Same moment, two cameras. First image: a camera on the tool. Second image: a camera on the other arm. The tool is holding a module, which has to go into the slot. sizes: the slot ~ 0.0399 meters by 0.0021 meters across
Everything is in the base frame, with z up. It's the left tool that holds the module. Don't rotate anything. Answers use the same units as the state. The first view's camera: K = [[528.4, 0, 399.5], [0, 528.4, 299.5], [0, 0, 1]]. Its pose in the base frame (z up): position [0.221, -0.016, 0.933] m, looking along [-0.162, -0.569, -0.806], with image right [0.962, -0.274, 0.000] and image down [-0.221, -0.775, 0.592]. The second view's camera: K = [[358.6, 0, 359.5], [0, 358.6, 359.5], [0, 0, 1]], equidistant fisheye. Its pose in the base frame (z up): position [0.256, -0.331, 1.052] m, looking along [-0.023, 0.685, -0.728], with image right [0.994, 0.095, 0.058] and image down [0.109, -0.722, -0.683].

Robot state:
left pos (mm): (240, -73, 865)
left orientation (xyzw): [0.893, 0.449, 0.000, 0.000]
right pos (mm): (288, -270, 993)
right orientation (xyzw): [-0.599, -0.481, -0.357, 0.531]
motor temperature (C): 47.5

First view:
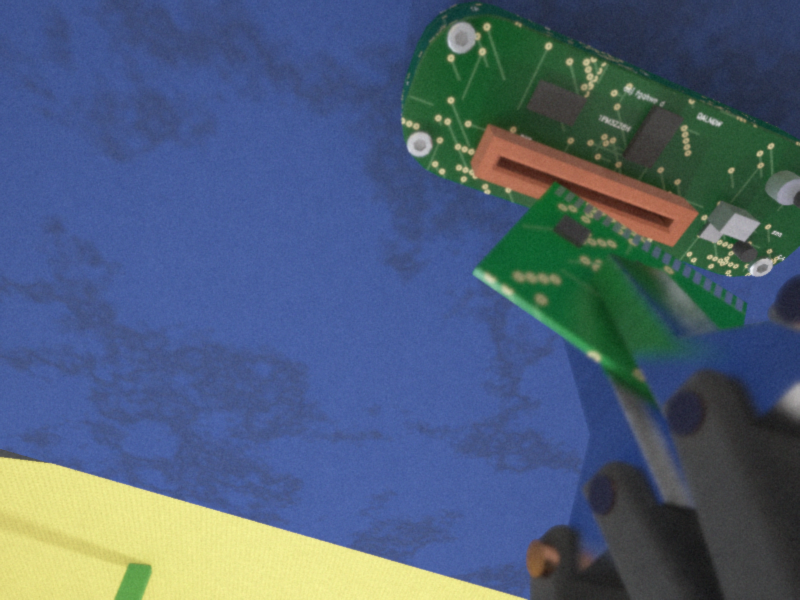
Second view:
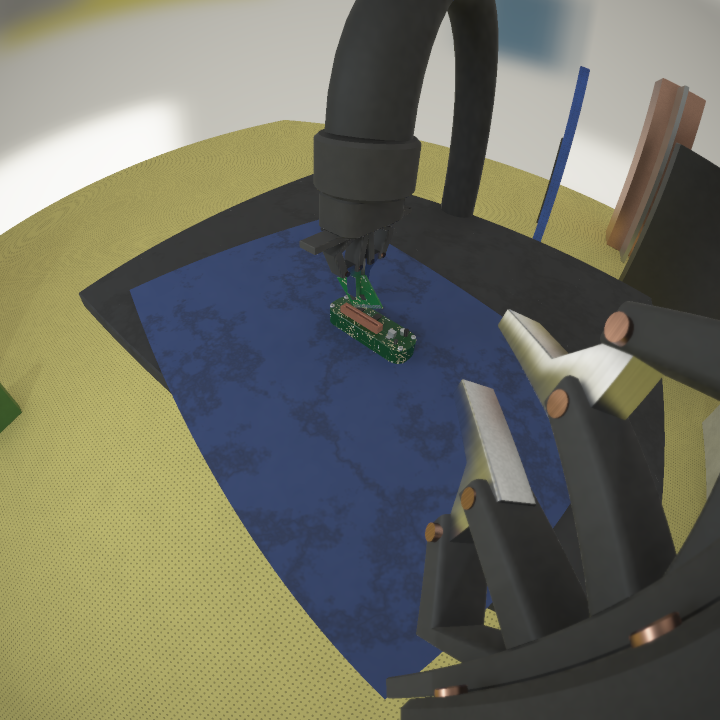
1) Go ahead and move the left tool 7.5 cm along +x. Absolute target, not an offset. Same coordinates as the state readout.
(315, -73, 865)
